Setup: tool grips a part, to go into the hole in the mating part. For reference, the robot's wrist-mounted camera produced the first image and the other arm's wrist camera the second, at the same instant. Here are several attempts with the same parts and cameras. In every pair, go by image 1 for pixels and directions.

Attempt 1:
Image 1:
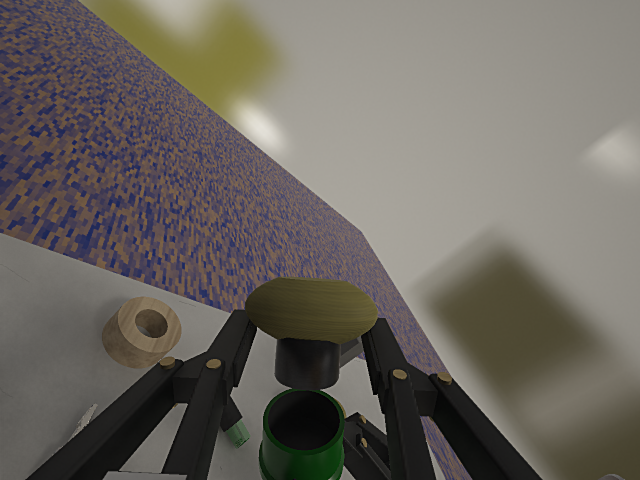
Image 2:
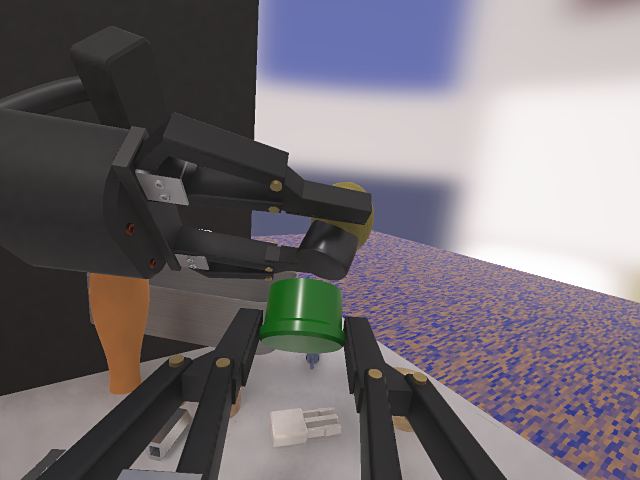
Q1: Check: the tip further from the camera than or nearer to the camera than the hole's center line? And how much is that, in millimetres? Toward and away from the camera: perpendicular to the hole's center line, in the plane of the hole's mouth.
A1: 6 mm further

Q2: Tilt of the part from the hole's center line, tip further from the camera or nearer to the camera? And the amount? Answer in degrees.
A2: 20° nearer

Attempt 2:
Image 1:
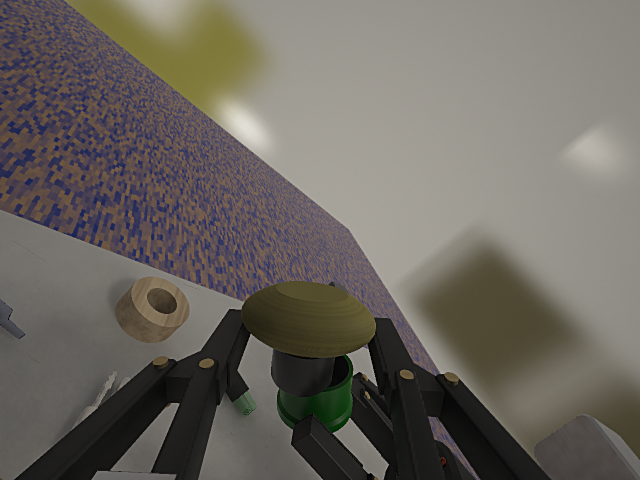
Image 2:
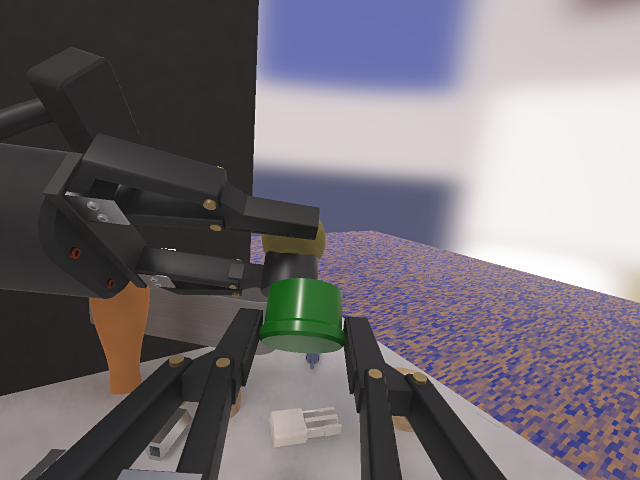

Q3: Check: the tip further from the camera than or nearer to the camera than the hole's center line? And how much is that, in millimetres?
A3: 8 mm nearer

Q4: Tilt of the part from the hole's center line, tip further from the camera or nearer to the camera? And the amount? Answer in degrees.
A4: 0°
